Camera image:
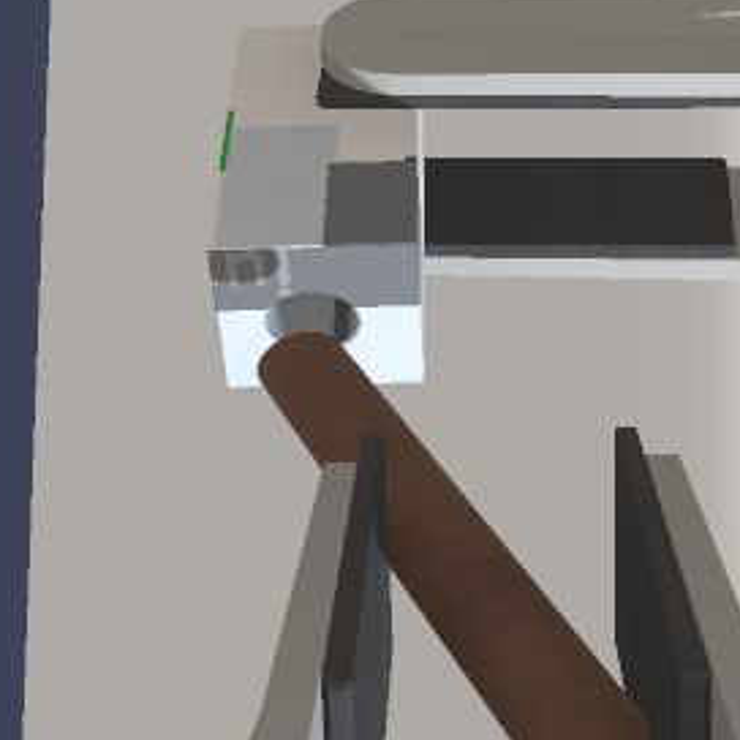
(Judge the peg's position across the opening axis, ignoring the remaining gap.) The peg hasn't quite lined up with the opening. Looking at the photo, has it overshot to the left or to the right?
It has overshot to the left.
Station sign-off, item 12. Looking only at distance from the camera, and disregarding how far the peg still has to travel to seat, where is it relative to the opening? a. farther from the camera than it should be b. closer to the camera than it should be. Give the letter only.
b
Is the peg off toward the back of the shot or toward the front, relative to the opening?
Toward the front
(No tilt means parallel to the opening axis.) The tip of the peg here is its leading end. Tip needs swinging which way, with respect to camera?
Toward the camera.
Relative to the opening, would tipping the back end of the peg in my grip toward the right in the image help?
No
